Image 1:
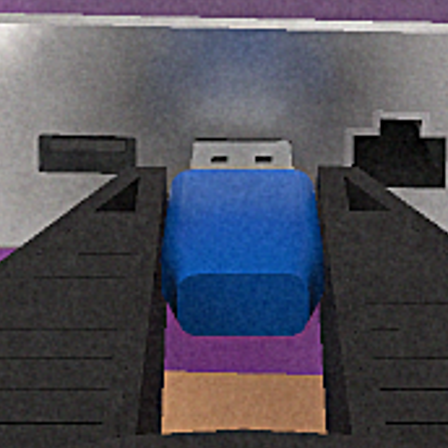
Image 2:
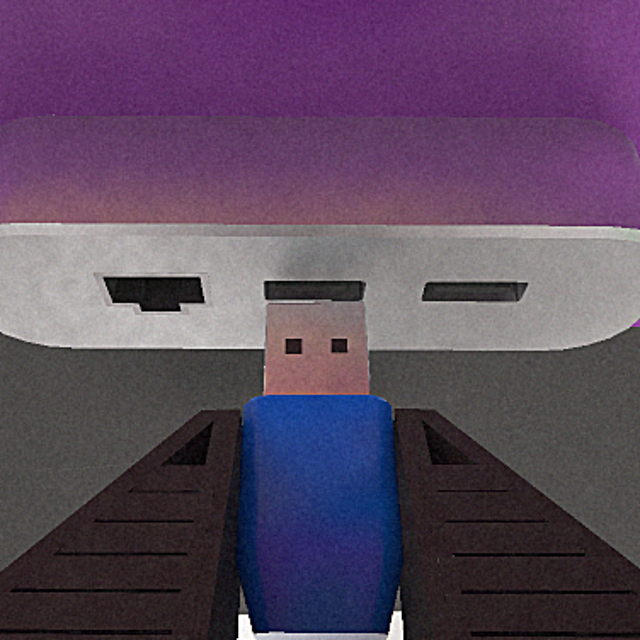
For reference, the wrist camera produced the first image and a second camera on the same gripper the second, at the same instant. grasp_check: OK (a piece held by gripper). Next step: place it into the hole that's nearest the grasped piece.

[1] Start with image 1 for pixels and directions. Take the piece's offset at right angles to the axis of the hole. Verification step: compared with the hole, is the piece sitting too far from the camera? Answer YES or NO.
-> NO
